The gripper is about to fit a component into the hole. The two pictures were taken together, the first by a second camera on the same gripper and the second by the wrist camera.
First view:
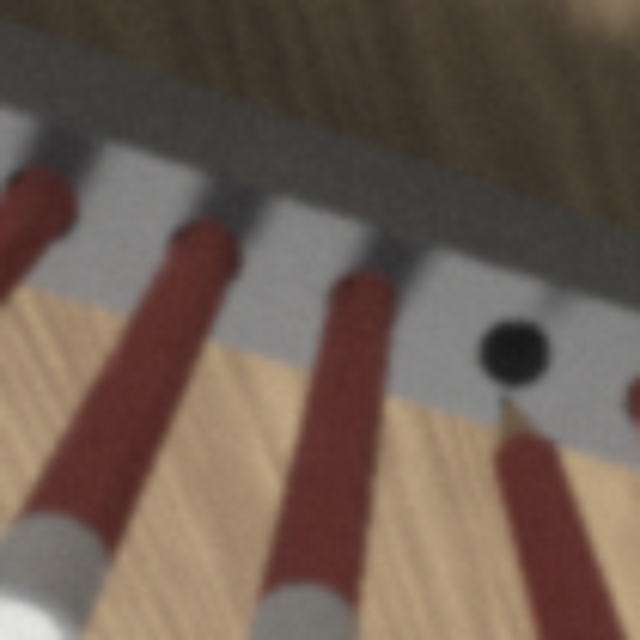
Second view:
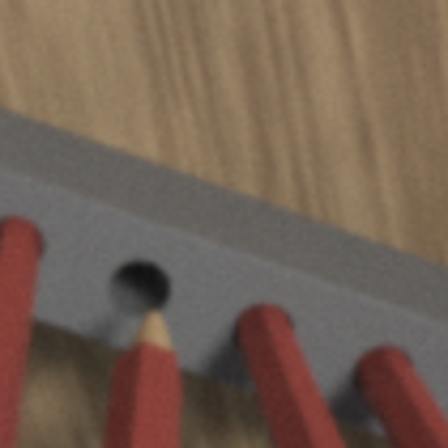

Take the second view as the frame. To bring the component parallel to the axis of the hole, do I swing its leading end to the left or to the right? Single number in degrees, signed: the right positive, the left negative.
-5
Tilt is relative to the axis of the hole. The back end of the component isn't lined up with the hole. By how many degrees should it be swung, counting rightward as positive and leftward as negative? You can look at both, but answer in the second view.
+5°
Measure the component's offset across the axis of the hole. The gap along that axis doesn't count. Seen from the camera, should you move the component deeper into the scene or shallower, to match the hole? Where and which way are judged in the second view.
Deeper
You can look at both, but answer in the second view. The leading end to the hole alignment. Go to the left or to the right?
left
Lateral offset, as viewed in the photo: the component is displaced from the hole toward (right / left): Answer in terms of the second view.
Right
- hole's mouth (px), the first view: (514, 354)
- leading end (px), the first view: (504, 397)
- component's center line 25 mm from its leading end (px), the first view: (528, 471)
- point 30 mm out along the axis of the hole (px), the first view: (521, 438)
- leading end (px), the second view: (154, 305)
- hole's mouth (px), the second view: (139, 289)
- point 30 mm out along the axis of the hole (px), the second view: (149, 367)
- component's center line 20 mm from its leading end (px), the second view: (149, 361)
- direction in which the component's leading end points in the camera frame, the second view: [0.09, -0.30, 0.95]
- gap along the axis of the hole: 11.4 mm
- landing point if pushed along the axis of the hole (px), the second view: (150, 278)
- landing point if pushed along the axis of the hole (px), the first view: (502, 366)
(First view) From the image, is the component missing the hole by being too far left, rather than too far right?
Yes
